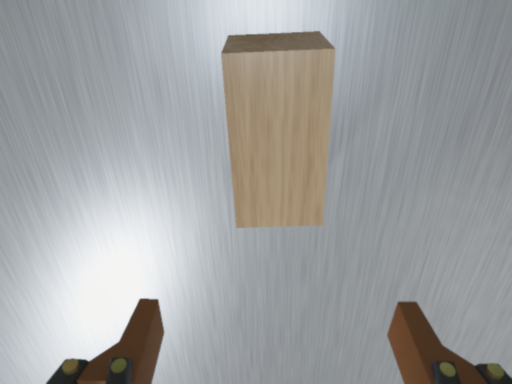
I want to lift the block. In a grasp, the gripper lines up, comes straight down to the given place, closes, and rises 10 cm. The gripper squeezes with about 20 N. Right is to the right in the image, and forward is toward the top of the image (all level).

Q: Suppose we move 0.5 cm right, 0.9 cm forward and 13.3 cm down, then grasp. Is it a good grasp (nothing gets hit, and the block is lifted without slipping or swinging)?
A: Yes

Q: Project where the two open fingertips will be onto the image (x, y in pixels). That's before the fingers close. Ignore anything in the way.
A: [209, 150] and [341, 152]

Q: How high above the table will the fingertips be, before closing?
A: 1.4 cm
